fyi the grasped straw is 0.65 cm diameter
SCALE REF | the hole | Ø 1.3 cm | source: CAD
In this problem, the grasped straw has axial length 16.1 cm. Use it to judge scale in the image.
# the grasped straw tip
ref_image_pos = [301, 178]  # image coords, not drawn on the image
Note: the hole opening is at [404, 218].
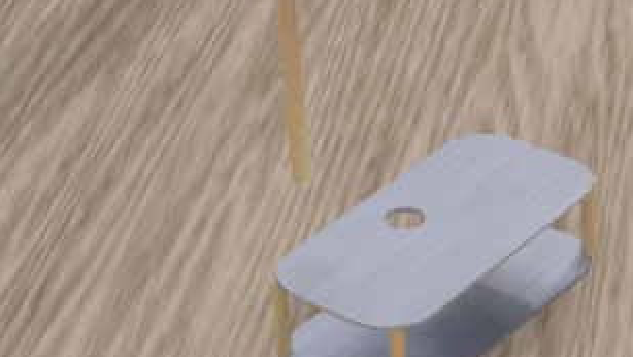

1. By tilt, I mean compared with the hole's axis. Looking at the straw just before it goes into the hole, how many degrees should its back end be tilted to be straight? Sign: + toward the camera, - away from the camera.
+3°

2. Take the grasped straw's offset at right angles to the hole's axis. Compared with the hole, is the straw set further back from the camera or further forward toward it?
Further forward

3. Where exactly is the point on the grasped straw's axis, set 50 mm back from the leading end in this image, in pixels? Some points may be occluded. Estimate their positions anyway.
[289, 31]

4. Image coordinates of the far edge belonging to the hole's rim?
[403, 207]

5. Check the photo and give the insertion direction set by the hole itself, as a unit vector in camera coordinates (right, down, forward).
[0.04, 0.83, 0.56]

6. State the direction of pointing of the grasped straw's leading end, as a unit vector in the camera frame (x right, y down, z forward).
[0.06, 0.85, 0.52]

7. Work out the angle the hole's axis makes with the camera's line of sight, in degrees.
58°

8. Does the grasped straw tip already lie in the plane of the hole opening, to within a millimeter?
no

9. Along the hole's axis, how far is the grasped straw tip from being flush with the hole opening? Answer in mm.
17.8 mm

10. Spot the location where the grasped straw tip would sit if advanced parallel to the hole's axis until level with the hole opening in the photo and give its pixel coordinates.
[305, 227]

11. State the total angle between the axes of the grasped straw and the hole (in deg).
3°
